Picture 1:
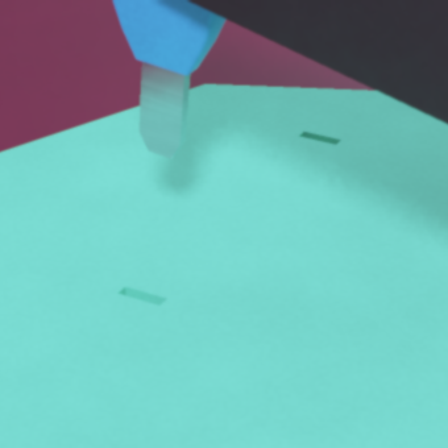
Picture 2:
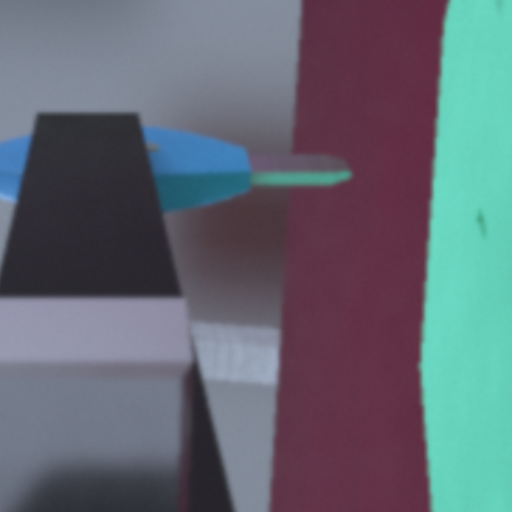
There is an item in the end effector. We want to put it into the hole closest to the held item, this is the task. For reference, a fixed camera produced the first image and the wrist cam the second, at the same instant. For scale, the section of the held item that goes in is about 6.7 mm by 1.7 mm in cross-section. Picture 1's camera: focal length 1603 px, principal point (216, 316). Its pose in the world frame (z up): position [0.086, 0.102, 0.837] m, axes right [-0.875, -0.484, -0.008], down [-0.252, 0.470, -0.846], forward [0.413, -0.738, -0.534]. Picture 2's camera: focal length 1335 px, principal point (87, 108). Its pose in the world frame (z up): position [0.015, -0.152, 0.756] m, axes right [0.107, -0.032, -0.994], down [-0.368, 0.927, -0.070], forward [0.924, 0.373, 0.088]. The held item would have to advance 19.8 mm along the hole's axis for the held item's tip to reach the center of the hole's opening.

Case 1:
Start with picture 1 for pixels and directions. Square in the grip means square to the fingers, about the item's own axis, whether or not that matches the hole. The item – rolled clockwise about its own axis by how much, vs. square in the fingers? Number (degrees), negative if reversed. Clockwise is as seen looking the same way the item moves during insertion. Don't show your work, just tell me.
-1.9

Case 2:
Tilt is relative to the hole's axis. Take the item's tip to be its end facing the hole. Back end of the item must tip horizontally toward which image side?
Left

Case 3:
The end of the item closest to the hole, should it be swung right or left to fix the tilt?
It should be swung right.

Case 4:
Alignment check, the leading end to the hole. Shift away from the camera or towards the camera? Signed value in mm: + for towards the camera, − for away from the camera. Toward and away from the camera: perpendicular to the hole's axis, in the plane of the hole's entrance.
6

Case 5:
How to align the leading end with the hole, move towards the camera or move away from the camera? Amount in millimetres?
towards, 6 mm

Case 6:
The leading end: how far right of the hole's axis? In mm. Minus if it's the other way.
3

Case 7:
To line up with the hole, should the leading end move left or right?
left

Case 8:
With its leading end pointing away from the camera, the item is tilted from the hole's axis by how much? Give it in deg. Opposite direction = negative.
4.8

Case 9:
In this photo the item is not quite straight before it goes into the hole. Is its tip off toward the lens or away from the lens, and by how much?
Away from the lens, 4.8°
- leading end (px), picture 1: (161, 153)
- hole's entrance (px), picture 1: (142, 295)
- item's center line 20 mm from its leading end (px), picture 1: (168, 25)
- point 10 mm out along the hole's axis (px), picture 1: (140, 235)
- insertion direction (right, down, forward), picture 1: [0.01, 0.85, 0.53]
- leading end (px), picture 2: (347, 168)
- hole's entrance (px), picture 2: (482, 224)
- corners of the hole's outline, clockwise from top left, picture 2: (479, 206), (487, 228), (485, 242), (476, 220)
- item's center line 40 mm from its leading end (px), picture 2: (69, 168)
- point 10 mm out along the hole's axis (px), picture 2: (411, 219)
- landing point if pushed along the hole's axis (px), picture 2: (488, 179)
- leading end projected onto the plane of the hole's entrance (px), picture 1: (164, 273)

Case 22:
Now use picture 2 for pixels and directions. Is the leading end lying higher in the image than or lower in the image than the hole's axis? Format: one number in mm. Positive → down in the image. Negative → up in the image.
-7
